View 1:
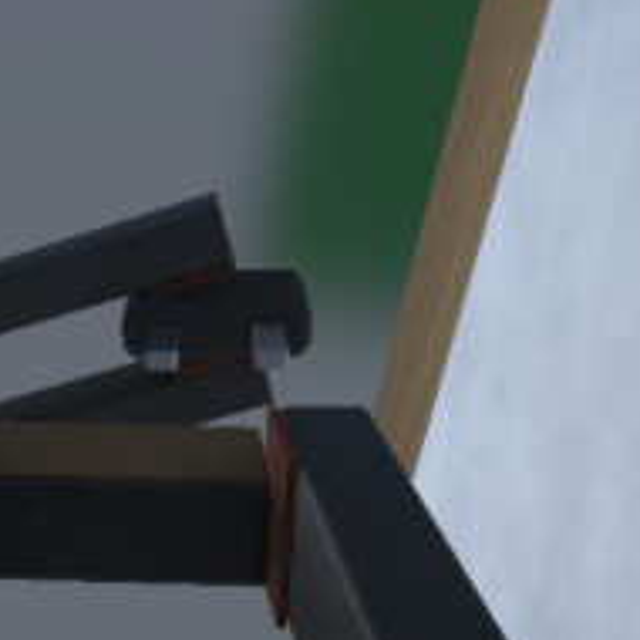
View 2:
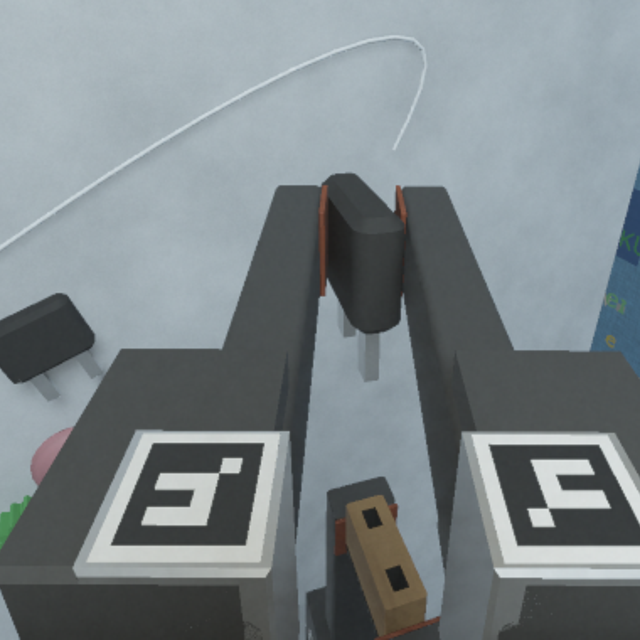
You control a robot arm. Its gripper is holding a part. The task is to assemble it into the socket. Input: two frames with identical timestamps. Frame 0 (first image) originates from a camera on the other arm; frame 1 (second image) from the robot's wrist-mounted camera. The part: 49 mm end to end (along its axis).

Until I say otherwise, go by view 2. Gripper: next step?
Tilt the part's tail end 2° toward the camera, pivoting on its tip. Turn it 3° counterclockwise, as seen from its tail end. Move the part 10 mm right and 12 mm toward the camera. Then push it straight in.
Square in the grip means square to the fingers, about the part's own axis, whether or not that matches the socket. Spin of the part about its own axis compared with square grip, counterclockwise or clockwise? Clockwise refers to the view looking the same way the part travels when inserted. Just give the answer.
counterclockwise
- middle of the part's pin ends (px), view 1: [215, 360]
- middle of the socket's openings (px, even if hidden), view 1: [127, 467]
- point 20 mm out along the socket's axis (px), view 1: [132, 418]
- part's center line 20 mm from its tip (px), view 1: [216, 330]
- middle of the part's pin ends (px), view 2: [356, 352]
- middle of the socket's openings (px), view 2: [383, 546]
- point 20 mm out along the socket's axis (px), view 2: [385, 502]
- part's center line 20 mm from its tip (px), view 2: [357, 292]
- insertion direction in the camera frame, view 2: [-0.01, 0.90, 0.43]
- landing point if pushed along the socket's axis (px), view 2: [354, 512]
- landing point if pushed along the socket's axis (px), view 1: [229, 500]
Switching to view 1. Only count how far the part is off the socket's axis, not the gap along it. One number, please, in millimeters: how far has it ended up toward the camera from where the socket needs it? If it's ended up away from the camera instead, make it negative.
-5 mm
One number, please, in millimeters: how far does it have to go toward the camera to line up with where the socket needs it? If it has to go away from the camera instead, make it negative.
+5 mm
